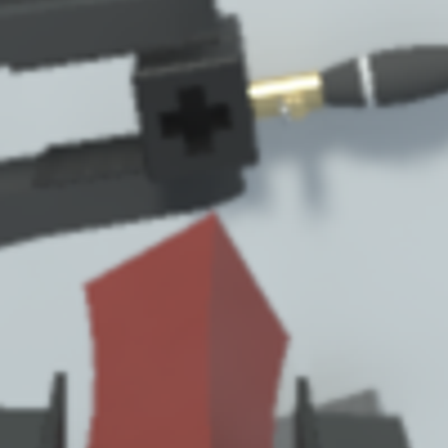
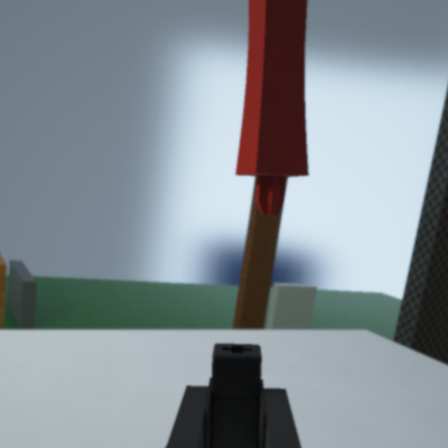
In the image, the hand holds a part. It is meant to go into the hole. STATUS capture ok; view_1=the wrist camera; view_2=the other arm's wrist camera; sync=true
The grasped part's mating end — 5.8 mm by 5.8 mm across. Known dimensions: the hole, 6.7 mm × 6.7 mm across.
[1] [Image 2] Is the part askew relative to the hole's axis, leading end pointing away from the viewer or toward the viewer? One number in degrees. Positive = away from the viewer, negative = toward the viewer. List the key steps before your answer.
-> Leading end at (269, 214)
30 mm back along its center line: (275, 63)
If it were straight, that would be at (275, 63)
The difference has a component of 0.2 px toward the viewer
At about 1.29 px/mm, that's 0.2 / 1.29 = 0.2 mm
Its tail end leans asin(0.2 / 30) = 0° that way
Answer: 0
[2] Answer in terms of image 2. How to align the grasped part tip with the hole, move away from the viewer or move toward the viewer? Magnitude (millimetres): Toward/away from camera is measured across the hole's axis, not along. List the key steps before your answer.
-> Image 2: leading end at (269, 214), hole at (237, 349)
Image 1: leading end at (188, 279), hole at (195, 120)
Let g be the gap along the axis, d the offset away from image 2's camera, and s the offset to the right in image 2
s ≈ 6.0 mm
In image 2 it looks 28.5 mm out along the axis: 0.97 g + 0.26 d - 0.01 s = 28.5
In image 1 it looks -0.5 mm across the axis (right is positive): 0.99 d + 0.14 s = -0.5
Solving: g = 29.8 mm, d = -1.4 mm
Answer: Away, 1.4 mm
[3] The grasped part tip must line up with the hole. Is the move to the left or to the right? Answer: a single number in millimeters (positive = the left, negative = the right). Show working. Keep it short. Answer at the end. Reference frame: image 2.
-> Leading end at (269, 214), hole at (237, 349)
Gap along the axis ≈ 30.0 mm
Pushed straight in, it lands at (263, 351)
Its miss has a component of 26.8 px to the right
Scale that way ≈ 4.5 px/mm
Offset = 26.8 / 4.5 = 6.0 mm
Answer: +6.0
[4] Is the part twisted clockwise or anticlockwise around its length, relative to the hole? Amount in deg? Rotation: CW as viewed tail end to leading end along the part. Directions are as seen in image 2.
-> Anticlockwise, 21°
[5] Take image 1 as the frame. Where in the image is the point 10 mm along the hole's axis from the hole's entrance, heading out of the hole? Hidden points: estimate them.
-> (195, 146)
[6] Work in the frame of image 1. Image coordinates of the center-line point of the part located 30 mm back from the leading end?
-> (183, 413)
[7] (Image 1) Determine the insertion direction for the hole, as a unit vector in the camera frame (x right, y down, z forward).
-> [-0.01, -0.21, 0.98]
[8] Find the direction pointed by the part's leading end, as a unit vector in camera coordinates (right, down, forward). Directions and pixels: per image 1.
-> [-0.01, -0.21, 0.98]
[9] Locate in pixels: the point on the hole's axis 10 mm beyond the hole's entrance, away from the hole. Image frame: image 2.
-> (238, 305)
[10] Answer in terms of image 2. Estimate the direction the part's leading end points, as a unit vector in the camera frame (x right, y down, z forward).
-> [-0.03, 0.98, 0.18]
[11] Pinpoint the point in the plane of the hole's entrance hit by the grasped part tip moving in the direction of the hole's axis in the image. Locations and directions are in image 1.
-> (189, 184)
